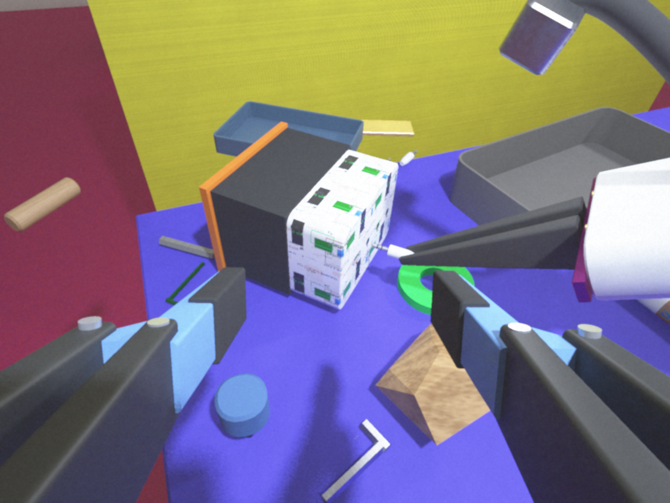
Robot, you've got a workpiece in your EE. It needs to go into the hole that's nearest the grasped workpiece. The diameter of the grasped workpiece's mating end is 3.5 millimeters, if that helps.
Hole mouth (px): (367, 241)
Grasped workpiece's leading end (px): (371, 244)
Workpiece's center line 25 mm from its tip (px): (402, 254)
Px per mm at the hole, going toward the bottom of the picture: 1.3
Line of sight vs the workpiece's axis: 80°
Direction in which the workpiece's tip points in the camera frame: [-0.92, -0.30, 0.25]
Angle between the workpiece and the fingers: 36°
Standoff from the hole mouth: 4.6 mm
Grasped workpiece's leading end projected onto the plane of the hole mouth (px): (366, 242)
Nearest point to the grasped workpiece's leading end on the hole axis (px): (373, 243)

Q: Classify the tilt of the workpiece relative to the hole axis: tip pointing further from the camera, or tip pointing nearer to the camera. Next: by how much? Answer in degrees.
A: Hard to tell from this view: somewhere between 28° nearer and 2° further. I'd look again from closer, or from another side.

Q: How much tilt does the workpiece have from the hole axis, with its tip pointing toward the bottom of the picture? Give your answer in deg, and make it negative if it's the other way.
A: 2

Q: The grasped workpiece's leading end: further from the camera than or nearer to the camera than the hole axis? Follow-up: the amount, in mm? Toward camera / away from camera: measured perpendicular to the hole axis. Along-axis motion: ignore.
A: Hard to tell from this view: probably between 5.0 mm nearer and 10.0 mm further. I'd look again from closer, or from another side.
